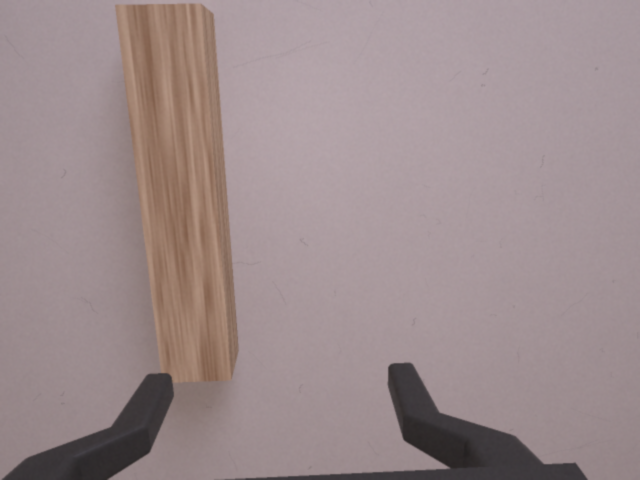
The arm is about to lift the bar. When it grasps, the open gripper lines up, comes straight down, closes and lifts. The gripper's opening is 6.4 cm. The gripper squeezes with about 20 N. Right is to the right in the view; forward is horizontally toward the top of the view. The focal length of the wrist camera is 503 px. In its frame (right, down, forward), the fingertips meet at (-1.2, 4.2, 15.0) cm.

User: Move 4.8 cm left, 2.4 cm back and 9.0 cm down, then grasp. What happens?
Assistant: The fingers miss it, and close on air.

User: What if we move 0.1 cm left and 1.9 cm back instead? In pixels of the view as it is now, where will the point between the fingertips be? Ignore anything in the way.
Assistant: (279, 434)

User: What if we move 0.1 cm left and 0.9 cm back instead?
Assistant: (278, 406)
